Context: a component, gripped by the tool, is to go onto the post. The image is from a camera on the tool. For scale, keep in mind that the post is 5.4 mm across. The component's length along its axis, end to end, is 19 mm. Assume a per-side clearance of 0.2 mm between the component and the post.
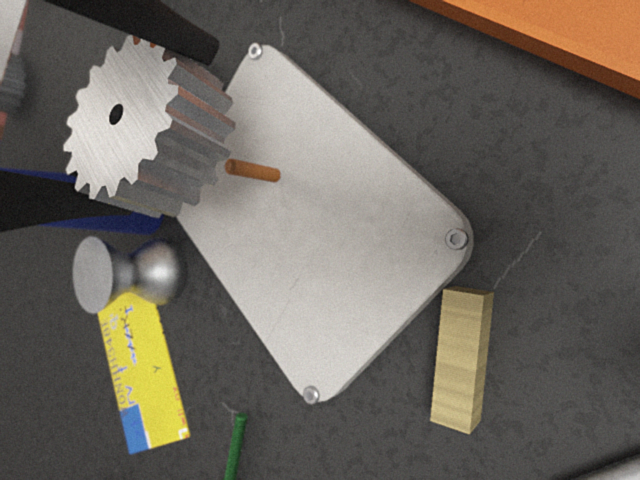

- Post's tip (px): (228, 165)
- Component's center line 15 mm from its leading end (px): (131, 121)
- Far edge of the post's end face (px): (224, 165)
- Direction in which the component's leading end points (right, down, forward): [0.50, 0.18, 0.85]
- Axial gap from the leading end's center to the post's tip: 21.8 mm
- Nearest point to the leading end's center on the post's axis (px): (171, 154)
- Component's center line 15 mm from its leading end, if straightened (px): (127, 133)
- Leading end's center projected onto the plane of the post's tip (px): (233, 156)
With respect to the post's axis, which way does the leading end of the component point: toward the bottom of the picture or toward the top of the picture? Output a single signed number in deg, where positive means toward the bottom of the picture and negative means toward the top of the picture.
11
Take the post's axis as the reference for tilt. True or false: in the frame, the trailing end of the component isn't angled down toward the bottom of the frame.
True
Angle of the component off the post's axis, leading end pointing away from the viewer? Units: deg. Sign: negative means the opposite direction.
2
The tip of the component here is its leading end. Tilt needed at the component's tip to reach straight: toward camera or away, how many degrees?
Toward, 2°
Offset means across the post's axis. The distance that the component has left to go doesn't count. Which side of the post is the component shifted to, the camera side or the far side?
The camera side, 1.7 mm.
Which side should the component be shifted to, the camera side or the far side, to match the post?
The far side, 1.7 mm.
